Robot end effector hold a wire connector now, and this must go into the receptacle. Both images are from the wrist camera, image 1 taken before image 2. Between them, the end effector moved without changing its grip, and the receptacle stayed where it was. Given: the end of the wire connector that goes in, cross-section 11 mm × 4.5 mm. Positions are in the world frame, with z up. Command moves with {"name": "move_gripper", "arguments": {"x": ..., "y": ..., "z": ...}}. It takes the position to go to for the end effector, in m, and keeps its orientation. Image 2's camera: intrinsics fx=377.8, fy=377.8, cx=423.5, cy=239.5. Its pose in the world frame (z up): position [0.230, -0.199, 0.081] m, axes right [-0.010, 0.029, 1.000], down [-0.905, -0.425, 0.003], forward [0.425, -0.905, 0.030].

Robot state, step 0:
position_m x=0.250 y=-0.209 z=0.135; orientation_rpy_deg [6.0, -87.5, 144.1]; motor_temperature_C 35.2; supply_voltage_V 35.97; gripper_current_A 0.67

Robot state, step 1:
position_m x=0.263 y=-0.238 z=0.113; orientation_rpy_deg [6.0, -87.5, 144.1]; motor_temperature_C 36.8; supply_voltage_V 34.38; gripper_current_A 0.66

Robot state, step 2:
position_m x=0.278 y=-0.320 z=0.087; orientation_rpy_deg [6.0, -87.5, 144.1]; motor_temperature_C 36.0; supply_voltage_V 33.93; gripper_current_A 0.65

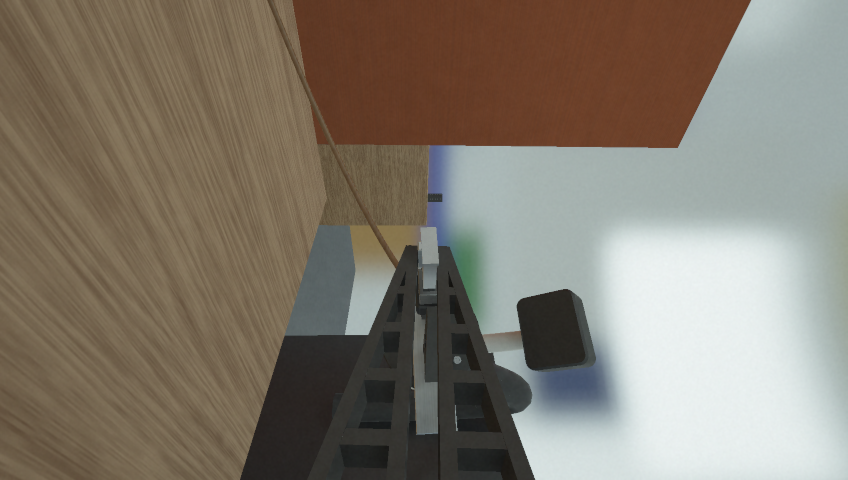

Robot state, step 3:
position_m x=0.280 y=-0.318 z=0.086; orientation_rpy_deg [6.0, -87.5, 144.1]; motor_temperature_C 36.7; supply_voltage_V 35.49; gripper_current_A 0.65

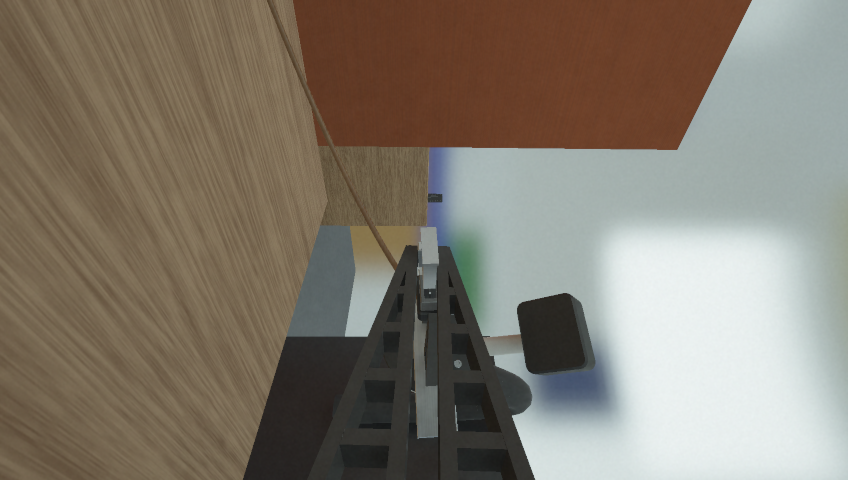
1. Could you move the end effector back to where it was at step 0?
{"name": "move_gripper", "arguments": {"x": 0.250, "y": -0.209, "z": 0.135}}
